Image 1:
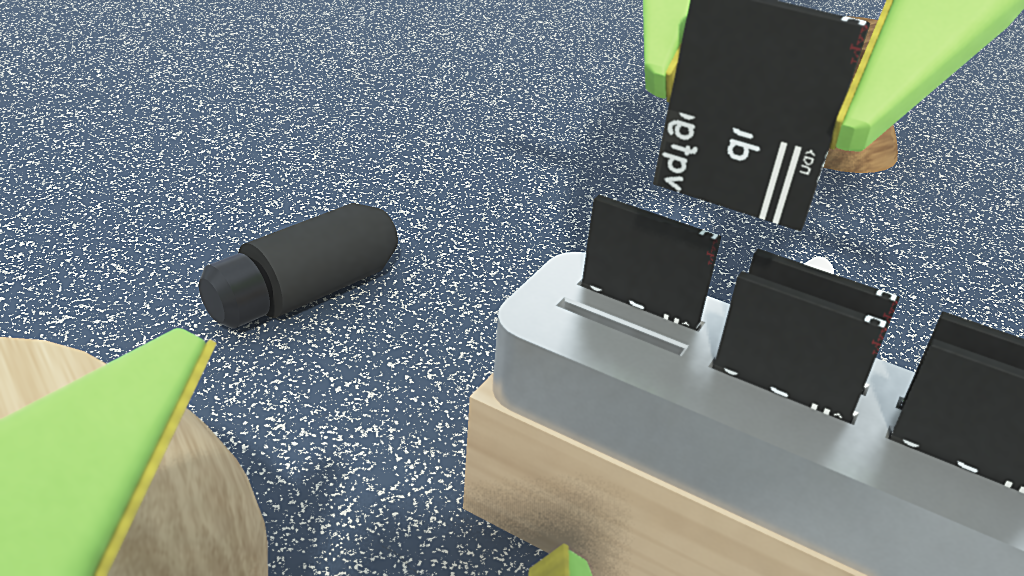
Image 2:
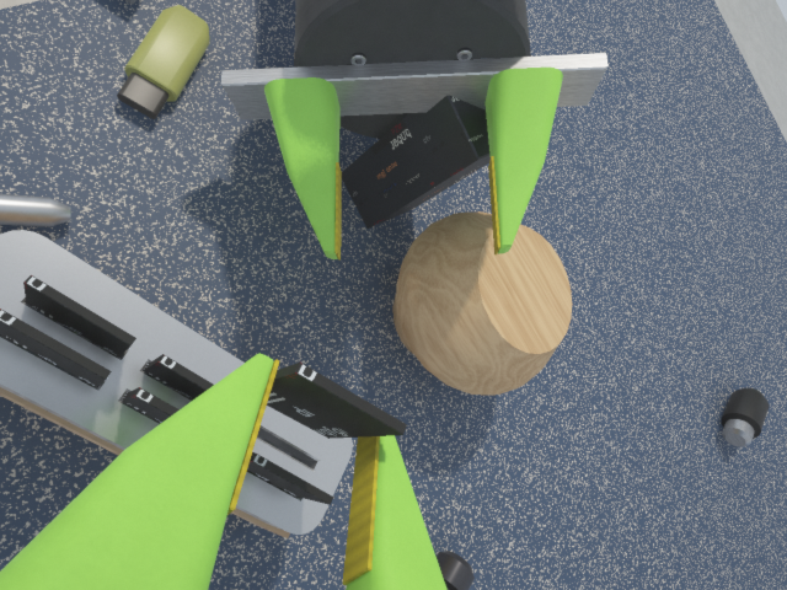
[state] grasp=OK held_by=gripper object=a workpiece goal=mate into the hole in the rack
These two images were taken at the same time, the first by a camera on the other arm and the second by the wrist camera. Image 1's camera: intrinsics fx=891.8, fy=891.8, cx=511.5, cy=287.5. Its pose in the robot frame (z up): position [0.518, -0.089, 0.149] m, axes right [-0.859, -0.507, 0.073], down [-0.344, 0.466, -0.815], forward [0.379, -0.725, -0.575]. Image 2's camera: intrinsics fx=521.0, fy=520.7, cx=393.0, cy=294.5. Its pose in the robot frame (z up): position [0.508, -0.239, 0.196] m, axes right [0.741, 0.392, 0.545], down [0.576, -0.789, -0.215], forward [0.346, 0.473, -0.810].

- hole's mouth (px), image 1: [620, 325]
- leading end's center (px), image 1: [726, 205]
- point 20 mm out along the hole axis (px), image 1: [637, 233]
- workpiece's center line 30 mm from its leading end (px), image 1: [775, 17]
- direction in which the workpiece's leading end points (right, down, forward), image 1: [-0.08, 0.80, 0.60]
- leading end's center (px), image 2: [287, 411]
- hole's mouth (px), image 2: [282, 445]
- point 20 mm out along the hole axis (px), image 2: [311, 447]
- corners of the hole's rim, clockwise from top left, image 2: [248, 420], [318, 461], [314, 469], [243, 428]
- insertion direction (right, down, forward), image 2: [-0.55, 0.21, 0.81]
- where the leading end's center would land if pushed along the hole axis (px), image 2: [243, 415]
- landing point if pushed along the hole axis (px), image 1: [689, 359]
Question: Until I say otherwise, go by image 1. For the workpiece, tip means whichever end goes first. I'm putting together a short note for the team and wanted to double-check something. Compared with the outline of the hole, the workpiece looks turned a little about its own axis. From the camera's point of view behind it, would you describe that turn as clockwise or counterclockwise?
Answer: Counterclockwise
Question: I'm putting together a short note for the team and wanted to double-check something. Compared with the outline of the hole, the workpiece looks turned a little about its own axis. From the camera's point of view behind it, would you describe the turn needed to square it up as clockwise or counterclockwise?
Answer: Clockwise
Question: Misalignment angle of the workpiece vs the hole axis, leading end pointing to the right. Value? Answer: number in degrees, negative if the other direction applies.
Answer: -1
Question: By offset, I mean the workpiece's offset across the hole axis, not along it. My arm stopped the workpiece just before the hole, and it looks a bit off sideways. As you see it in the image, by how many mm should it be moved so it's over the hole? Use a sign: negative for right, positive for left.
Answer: +13 mm
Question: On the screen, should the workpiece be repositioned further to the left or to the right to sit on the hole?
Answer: It should be repositioned further to the left.
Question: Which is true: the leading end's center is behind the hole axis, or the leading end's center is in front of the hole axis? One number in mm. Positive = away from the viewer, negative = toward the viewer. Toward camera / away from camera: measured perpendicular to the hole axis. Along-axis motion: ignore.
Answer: -6
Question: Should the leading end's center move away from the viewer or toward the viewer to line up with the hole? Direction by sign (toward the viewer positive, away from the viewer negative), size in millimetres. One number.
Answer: -6
